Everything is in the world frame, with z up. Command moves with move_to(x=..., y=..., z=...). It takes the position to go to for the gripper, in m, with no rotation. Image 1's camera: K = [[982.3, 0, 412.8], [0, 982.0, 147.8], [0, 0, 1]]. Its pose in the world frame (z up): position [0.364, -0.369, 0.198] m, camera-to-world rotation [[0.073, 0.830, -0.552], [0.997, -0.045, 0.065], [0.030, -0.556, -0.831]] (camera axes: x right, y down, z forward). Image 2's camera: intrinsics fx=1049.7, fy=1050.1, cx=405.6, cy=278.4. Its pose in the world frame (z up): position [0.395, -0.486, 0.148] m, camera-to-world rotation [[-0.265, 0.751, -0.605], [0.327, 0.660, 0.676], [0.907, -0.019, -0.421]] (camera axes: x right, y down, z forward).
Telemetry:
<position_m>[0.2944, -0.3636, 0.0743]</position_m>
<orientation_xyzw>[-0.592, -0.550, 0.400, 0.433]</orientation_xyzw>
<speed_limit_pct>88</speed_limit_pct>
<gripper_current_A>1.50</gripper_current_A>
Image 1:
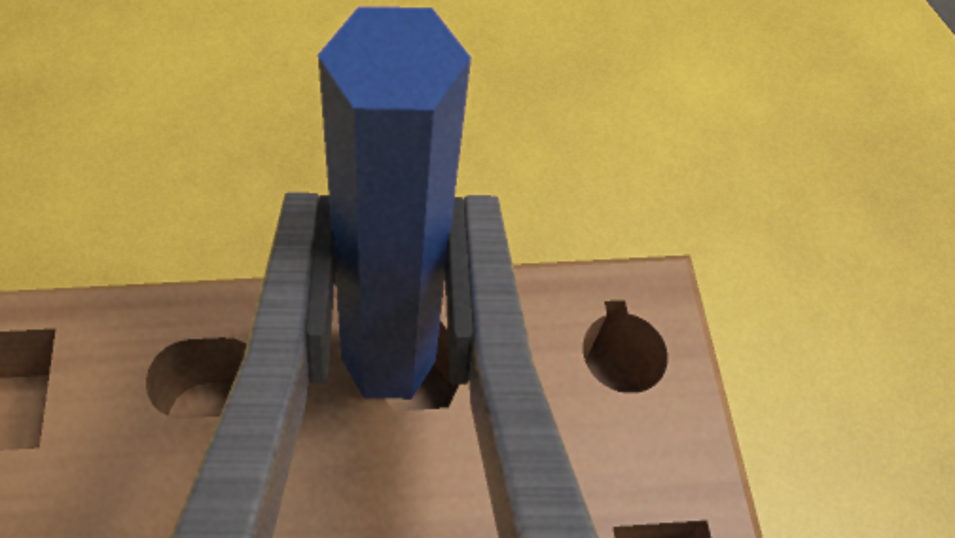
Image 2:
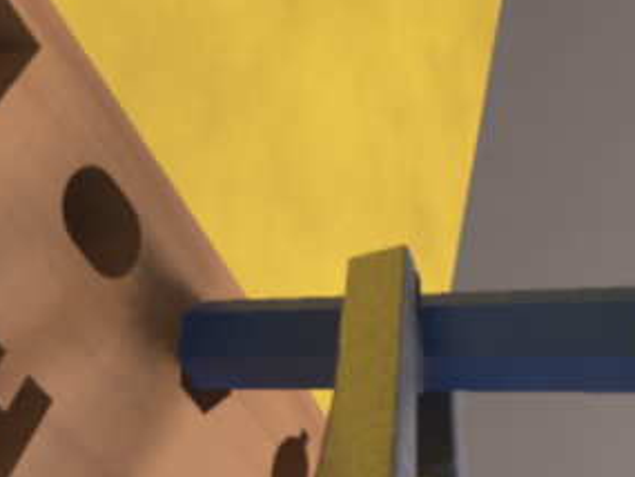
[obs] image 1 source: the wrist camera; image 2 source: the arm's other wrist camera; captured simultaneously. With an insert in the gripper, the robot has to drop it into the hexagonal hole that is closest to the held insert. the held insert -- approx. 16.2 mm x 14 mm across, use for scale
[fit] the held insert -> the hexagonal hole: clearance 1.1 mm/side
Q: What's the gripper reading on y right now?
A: -0.3636 m

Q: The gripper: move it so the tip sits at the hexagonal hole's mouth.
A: move_to(x=0.2950, y=-0.3586, z=0.0730)
